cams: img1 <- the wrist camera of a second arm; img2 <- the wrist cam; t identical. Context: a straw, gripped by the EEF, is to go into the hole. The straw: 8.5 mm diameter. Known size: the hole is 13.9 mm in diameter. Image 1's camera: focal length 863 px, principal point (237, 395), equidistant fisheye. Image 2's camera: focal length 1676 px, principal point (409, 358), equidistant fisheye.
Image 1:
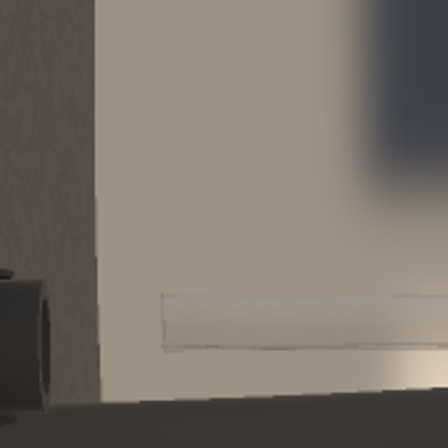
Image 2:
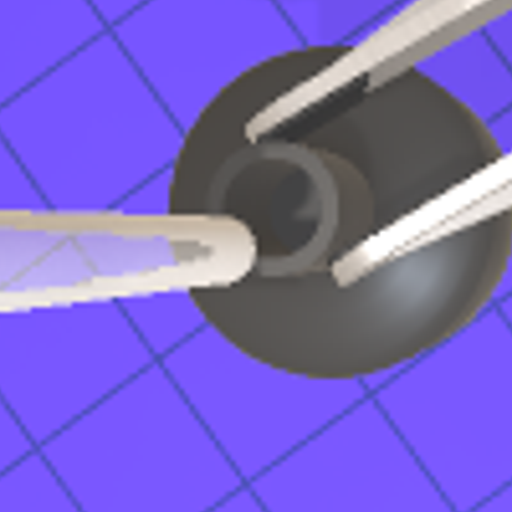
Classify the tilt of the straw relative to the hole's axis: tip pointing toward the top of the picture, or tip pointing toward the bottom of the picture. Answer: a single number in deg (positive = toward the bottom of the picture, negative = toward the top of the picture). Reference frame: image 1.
0
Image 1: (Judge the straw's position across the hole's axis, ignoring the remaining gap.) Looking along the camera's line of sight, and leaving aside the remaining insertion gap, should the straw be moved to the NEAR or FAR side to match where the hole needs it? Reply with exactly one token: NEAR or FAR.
NEAR
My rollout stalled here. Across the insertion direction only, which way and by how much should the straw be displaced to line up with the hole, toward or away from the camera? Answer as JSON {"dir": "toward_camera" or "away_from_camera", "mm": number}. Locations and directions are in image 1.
{"dir": "toward_camera", "mm": 5.4}
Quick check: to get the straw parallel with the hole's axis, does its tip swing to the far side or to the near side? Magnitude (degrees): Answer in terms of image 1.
0°
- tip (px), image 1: (162, 322)
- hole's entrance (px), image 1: (45, 346)
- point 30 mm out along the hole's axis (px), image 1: (260, 342)
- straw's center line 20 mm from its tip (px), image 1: (298, 320)
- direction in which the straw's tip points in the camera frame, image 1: [-0.99, 0.02, -0.12]
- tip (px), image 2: (222, 250)
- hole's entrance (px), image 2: (272, 208)
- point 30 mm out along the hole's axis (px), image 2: (218, 205)
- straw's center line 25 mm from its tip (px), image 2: (168, 252)
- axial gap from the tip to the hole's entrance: 16.6 mm
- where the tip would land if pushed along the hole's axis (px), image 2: (251, 248)
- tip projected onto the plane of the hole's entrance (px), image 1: (49, 324)
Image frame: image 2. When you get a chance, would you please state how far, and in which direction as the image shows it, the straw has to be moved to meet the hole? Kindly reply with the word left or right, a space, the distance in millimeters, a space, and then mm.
right 2.8 mm
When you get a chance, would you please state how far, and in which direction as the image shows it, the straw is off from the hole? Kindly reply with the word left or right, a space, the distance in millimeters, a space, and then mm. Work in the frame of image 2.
left 2.8 mm
